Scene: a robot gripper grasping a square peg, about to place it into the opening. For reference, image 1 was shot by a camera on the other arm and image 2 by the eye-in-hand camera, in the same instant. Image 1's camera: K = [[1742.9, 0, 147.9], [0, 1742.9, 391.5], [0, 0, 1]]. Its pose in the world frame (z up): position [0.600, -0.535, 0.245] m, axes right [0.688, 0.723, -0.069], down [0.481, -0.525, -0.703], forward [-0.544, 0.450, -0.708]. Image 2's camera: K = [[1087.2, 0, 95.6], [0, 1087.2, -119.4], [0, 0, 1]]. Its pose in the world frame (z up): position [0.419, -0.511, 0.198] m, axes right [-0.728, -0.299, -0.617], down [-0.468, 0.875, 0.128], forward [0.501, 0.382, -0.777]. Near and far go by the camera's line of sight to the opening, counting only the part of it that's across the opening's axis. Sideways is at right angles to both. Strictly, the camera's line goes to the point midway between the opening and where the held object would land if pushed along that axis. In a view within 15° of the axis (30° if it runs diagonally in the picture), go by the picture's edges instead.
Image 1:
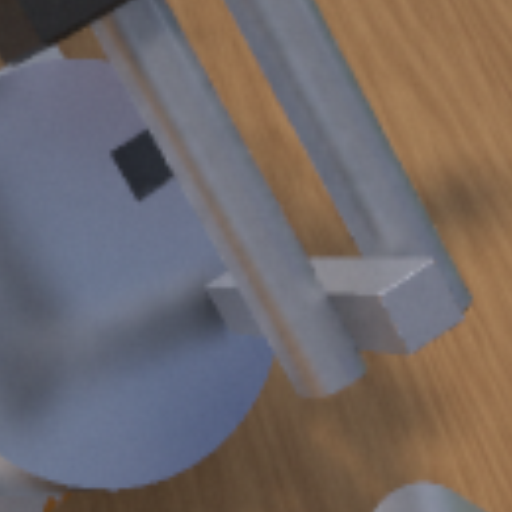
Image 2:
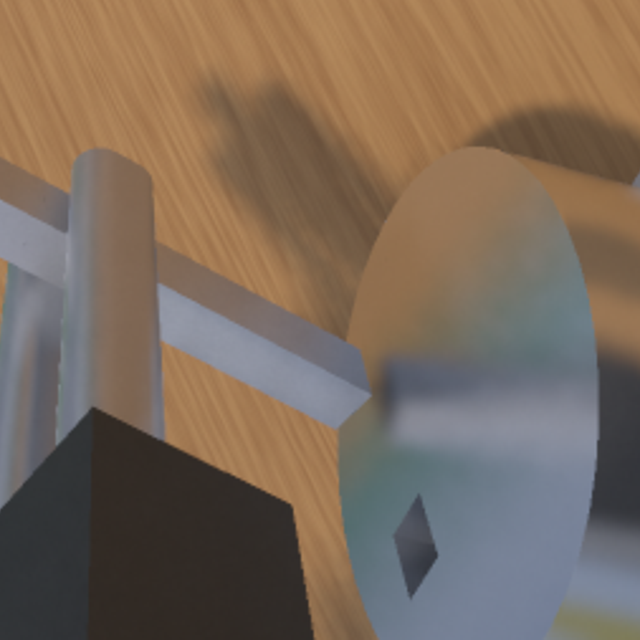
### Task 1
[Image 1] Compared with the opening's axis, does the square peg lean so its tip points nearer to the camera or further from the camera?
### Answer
further
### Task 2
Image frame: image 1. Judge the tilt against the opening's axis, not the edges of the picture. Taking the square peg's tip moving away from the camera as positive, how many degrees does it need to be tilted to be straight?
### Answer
-15.5°
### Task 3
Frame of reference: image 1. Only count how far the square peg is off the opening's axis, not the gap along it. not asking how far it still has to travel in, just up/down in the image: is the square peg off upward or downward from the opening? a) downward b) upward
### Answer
a
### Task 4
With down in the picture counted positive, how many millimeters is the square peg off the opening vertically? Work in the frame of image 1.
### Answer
26 mm
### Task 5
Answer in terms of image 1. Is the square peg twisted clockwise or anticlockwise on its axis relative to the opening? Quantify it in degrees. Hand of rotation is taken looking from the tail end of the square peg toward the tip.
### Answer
0.0°
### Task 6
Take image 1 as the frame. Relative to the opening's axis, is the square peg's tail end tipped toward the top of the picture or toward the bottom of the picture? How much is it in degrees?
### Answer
down, 4.5°
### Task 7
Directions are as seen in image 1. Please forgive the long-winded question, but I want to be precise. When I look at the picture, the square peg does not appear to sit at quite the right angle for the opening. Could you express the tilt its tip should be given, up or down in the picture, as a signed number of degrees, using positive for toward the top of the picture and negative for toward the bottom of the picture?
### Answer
-4.5°
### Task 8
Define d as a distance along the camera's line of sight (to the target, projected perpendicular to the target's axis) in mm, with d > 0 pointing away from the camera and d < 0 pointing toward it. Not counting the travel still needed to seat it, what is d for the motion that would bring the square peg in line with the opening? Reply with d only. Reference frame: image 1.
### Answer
-8
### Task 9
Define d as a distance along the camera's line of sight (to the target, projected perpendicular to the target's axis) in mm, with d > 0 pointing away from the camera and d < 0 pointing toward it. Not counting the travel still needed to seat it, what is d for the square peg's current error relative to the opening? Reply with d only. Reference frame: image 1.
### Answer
8
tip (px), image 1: (239, 295)
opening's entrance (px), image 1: (144, 164)
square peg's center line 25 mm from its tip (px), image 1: (290, 298)
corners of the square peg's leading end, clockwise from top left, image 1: (204, 286), (248, 258), (274, 304), (230, 332)
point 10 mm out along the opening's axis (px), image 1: (173, 152)
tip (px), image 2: (349, 389)
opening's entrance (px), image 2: (414, 545)
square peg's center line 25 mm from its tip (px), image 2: (227, 325)
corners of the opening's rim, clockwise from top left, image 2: (419, 492), (438, 556), (410, 600), (393, 535)
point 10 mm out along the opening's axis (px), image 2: (349, 531)
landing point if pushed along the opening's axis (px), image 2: (367, 393)
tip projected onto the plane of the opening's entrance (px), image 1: (229, 298)
